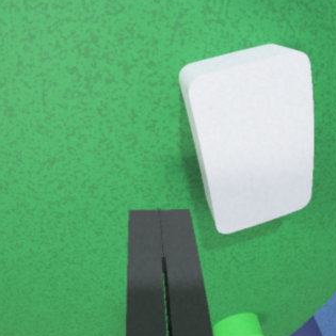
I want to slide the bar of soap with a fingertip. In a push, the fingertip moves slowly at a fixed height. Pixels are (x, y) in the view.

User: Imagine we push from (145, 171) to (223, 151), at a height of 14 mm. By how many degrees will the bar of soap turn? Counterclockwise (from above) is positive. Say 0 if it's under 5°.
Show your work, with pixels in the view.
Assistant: In the view, it goes mostly right.
The center of mass is at (253, 142).
The push's line passes through the center of mass.
Pushing right, through the center of mass, slides it with almost no turn.
Answer: 0
